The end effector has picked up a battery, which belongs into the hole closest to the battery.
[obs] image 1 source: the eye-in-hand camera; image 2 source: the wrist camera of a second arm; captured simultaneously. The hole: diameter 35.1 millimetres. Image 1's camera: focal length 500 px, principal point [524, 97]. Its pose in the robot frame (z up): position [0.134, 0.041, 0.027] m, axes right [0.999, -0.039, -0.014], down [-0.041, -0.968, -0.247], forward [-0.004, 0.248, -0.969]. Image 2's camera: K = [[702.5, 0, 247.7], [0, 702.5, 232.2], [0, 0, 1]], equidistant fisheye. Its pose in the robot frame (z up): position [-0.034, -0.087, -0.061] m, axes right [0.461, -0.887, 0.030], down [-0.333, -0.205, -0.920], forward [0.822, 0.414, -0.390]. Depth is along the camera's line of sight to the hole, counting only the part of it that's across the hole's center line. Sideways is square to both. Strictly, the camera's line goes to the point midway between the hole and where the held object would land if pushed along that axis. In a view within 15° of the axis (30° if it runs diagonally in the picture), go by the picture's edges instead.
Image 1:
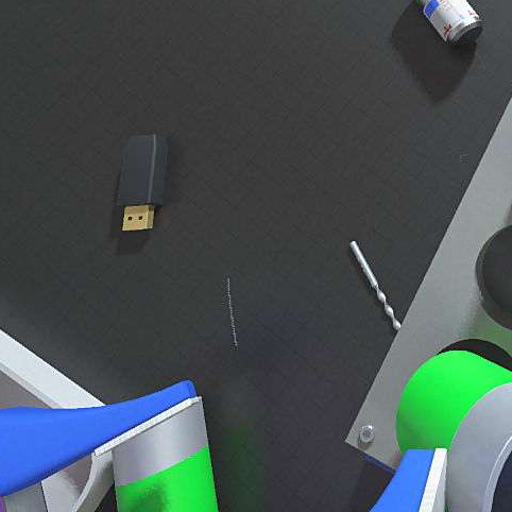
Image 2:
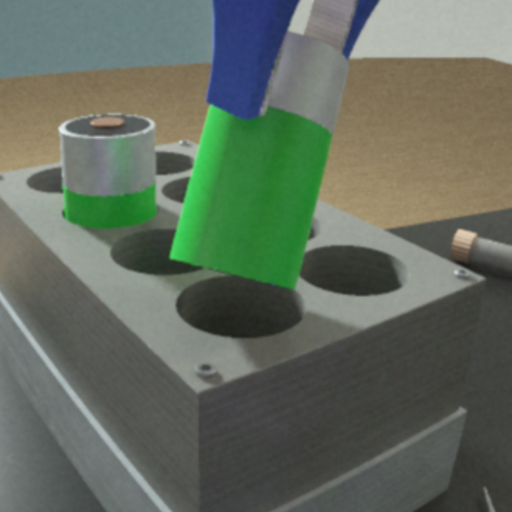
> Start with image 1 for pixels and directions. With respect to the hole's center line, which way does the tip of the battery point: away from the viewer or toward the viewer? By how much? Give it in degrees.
13° away
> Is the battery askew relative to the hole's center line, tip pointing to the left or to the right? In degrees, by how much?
26° left
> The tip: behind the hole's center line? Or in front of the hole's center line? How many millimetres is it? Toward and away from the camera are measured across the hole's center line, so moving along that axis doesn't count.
2.0 mm behind
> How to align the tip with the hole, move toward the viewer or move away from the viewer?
toward
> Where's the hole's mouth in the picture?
[472, 398]
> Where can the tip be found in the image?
[450, 411]
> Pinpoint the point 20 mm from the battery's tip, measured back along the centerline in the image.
[477, 433]
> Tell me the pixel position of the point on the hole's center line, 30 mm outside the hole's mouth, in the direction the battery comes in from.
[458, 437]
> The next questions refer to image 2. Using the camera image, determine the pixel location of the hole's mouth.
[241, 304]
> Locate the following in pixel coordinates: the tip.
[232, 275]
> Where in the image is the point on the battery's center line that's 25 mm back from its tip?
[256, 181]
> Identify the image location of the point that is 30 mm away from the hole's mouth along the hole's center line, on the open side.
[244, 198]
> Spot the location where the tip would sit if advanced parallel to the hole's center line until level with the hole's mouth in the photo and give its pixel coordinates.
[231, 312]
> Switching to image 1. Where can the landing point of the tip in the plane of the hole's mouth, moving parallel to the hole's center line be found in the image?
[455, 398]
